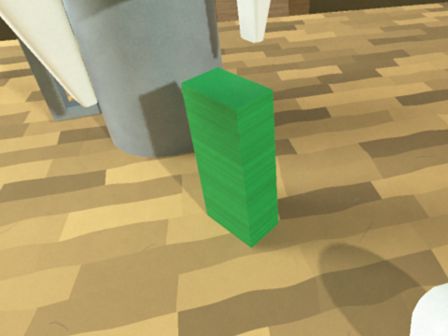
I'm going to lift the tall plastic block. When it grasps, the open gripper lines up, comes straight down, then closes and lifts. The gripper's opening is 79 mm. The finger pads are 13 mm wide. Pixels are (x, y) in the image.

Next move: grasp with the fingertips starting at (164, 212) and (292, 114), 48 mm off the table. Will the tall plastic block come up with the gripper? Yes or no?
Yes
